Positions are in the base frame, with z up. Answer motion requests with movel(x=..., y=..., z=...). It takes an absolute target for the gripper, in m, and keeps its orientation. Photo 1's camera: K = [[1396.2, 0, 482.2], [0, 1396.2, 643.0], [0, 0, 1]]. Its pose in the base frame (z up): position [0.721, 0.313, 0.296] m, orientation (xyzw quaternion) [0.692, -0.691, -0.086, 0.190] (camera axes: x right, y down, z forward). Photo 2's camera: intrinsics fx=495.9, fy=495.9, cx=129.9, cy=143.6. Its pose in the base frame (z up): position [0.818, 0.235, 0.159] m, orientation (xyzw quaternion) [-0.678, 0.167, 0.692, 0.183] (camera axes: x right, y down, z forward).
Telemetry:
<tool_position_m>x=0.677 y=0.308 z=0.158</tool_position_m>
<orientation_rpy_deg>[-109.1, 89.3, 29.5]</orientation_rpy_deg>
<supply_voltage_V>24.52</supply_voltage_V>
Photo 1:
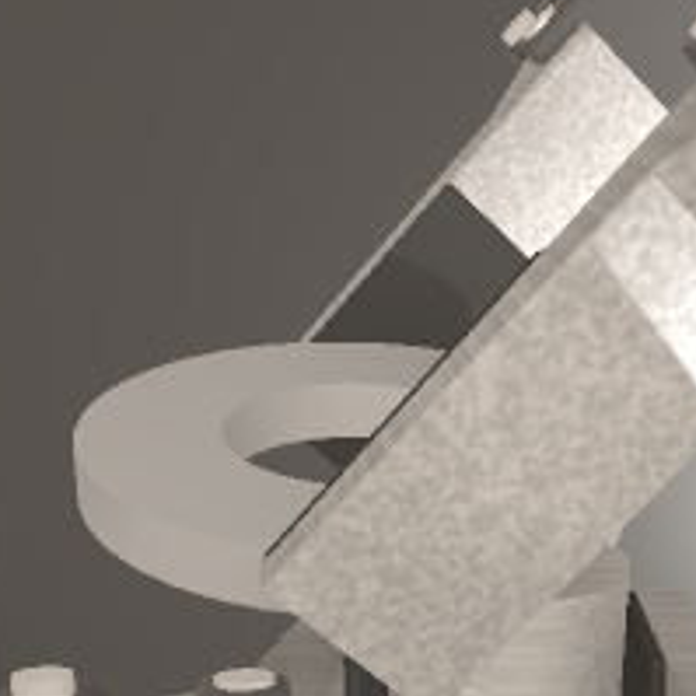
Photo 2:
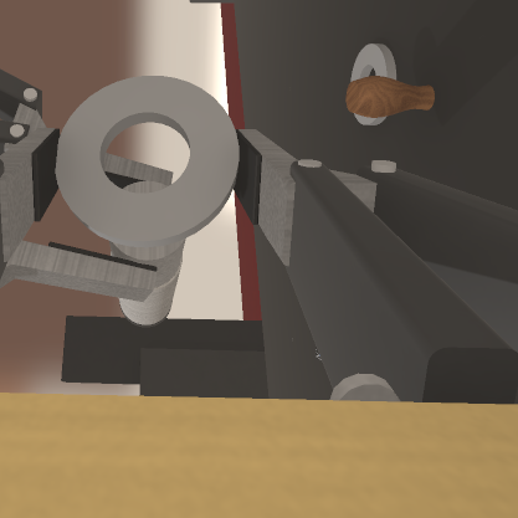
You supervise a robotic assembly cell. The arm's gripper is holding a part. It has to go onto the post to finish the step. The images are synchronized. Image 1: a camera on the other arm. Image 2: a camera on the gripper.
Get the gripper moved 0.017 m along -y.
movel(x=0.677, y=0.291, z=0.158)

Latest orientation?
[-109.1, 89.3, 29.5]

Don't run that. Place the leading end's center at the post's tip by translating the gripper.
movel(x=0.669, y=0.292, z=0.158)
